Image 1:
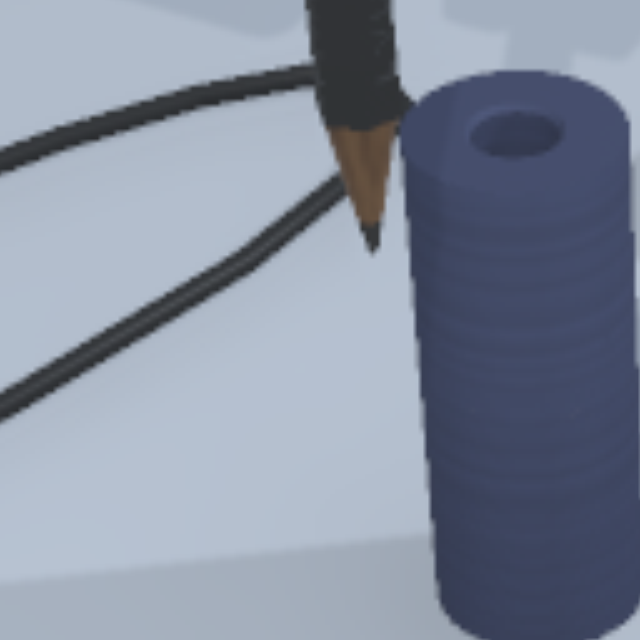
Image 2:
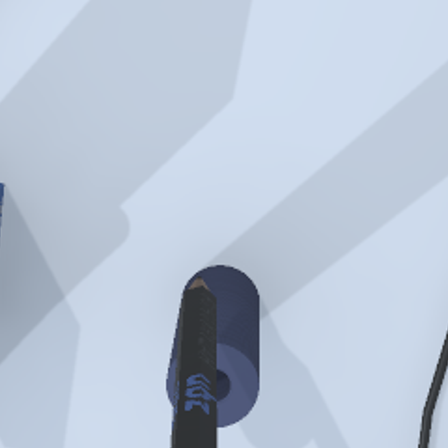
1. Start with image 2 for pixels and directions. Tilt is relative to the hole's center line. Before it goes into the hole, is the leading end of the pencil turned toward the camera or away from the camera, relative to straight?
toward
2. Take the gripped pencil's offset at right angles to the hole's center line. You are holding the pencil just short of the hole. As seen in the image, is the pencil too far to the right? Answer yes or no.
No
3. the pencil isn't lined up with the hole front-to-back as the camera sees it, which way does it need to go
back, away from the camera
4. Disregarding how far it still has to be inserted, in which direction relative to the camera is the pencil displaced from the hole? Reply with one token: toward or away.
toward
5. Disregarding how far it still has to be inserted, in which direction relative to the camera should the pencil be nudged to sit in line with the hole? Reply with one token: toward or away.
away
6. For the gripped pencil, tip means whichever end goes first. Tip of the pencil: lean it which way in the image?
Right
